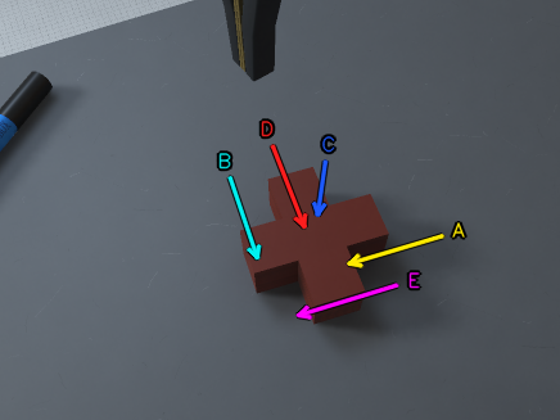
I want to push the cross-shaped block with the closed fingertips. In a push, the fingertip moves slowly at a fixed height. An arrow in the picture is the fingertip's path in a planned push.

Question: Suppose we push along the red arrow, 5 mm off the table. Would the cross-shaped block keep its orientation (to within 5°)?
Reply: Yes.
